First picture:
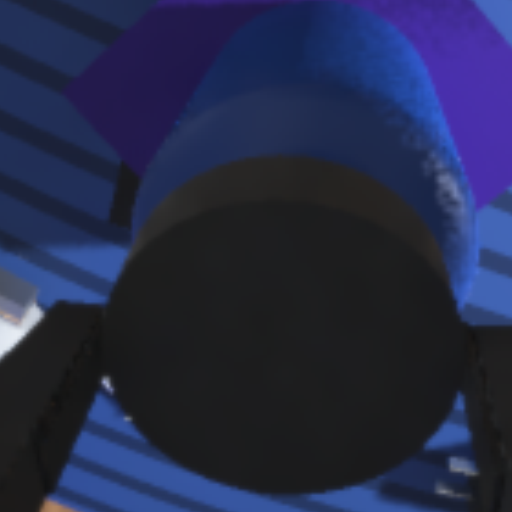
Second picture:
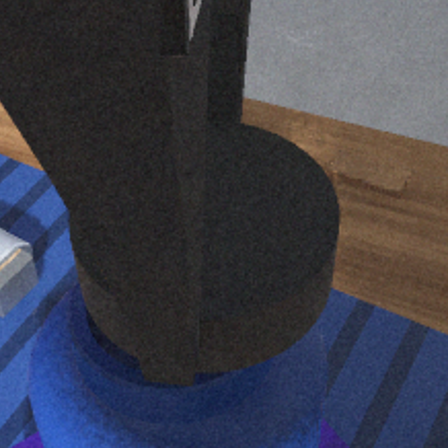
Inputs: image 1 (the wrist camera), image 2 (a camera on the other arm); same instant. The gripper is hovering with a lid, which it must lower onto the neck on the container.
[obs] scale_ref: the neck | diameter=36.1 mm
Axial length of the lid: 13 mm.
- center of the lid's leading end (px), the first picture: [286, 305]
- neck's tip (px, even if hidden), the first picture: [298, 309]
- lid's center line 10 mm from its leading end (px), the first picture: [283, 348]
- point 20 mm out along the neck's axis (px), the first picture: [289, 396]
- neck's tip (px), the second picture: [172, 300]
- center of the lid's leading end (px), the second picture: [206, 265]
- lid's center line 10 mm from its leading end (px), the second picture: [204, 224]
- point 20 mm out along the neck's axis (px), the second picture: [165, 218]
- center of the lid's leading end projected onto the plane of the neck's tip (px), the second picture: [207, 298]
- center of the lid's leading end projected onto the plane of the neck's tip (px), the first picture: [290, 272]
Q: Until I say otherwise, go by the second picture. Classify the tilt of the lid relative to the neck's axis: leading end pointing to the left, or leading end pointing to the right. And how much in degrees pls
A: right, 0.1 degrees
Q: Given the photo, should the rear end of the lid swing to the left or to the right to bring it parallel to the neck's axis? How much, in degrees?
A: right, 0.1 degrees
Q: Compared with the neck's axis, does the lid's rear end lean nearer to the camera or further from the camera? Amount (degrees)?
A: nearer, 1.5 degrees
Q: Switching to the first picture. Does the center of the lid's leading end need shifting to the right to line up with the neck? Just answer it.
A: yes
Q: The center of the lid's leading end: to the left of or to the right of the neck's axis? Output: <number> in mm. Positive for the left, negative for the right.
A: 1.6
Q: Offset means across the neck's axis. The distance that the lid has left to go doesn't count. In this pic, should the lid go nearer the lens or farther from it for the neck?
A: Farther
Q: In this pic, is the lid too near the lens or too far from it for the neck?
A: Too near
